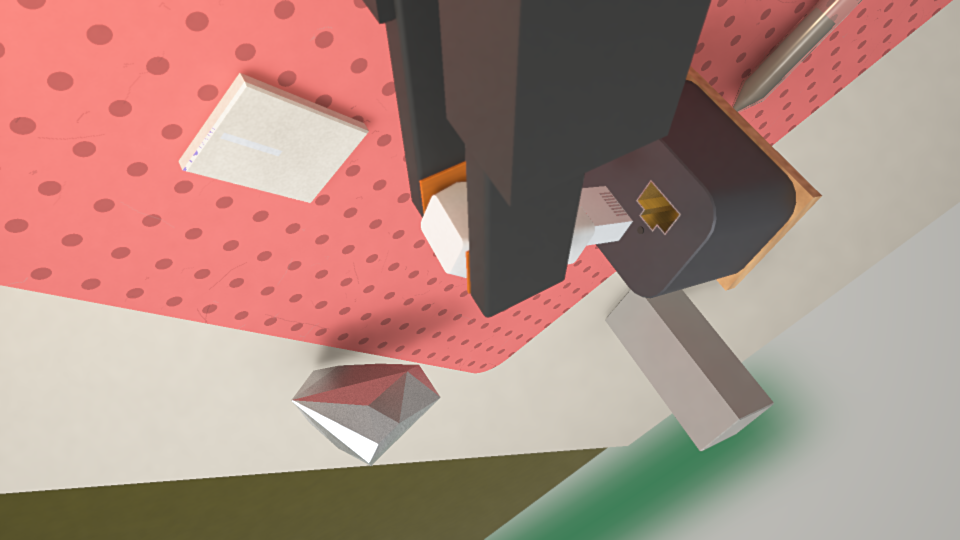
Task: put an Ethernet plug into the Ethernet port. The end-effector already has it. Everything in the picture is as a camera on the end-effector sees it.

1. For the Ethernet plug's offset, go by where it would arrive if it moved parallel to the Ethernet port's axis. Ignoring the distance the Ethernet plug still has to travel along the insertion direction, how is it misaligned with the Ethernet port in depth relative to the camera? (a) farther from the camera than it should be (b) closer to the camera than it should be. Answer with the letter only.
b

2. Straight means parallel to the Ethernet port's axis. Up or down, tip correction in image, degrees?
Up 2°
